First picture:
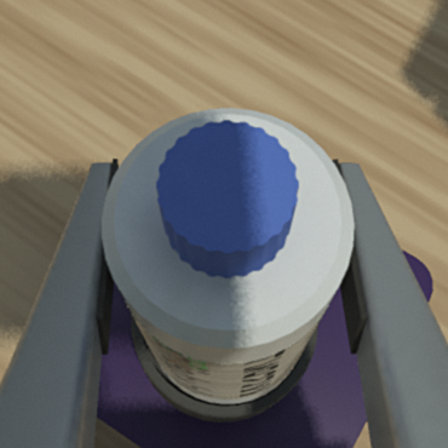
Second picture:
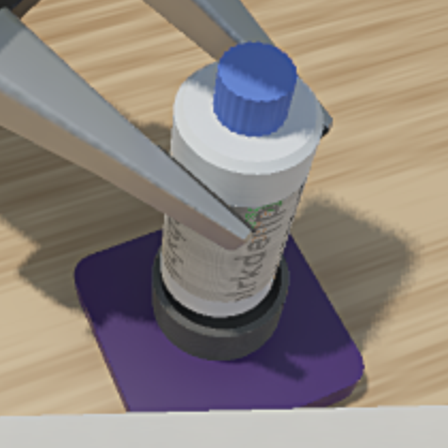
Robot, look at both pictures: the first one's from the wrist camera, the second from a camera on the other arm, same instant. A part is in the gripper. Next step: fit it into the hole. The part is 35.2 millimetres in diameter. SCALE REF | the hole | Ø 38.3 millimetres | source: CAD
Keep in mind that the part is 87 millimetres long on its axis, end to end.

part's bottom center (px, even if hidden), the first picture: (226, 323)
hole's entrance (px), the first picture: (224, 318)
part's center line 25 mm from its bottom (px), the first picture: (226, 298)
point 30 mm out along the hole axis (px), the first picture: (231, 290)
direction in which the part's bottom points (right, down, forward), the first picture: [0.03, 0.40, 0.92]
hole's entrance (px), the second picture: (220, 273)
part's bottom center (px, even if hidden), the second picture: (216, 269)
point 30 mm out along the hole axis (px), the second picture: (228, 222)
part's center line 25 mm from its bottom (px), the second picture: (226, 225)
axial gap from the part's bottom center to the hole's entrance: 2 mm
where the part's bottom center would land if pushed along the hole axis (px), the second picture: (216, 272)
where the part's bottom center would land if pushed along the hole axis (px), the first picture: (226, 325)
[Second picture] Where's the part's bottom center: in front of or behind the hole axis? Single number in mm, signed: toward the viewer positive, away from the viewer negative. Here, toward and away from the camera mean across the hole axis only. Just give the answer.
0
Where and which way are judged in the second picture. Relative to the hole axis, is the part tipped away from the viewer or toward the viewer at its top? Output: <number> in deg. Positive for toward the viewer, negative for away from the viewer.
-2
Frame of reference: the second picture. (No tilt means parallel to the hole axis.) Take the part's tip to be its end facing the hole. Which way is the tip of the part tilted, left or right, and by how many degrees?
Left, 2 degrees
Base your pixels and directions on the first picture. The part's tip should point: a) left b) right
a
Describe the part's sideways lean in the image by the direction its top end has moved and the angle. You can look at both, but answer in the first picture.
Left, 2°
